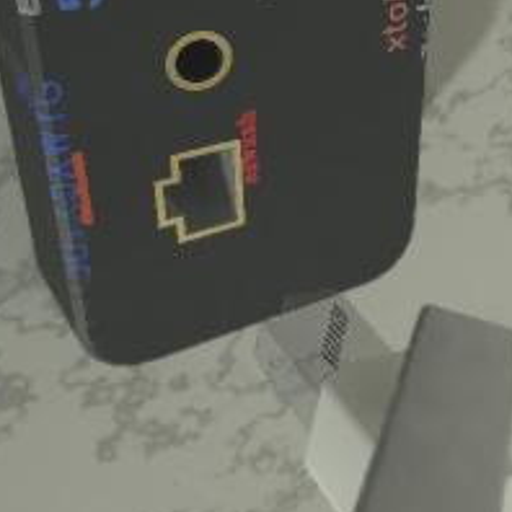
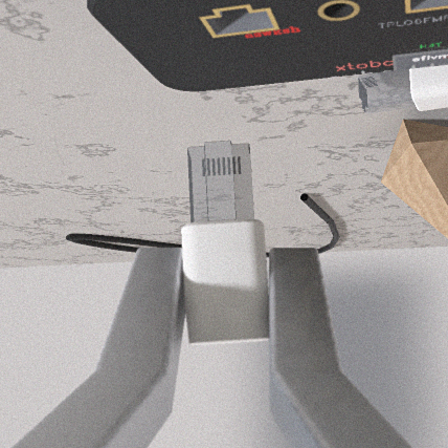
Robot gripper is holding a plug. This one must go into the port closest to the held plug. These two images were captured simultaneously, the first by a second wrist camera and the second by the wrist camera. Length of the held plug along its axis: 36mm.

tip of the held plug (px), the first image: (300, 330)
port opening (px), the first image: (209, 191)
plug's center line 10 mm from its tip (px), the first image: (340, 380)
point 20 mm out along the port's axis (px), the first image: (278, 278)
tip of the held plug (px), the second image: (219, 150)
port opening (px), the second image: (240, 23)
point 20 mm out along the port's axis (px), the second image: (241, 121)
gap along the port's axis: 25.1 mm
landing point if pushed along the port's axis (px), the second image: (218, 26)
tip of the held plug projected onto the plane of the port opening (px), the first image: (212, 218)
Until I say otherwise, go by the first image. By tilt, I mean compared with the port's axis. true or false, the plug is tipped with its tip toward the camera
false
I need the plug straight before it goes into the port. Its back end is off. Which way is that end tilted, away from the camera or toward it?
Toward the camera.
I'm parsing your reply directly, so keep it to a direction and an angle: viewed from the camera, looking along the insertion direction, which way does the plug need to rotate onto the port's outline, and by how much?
counterclockwise 13°
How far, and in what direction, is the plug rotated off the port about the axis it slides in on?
13 degrees clockwise
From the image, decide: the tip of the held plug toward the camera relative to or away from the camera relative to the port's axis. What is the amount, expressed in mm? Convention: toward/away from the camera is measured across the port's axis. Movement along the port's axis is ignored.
4.1 mm away
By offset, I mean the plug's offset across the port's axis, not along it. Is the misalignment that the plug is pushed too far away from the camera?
Yes
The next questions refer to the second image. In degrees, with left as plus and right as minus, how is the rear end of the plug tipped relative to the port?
-3°
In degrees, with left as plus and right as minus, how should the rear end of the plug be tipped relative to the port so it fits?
+3°
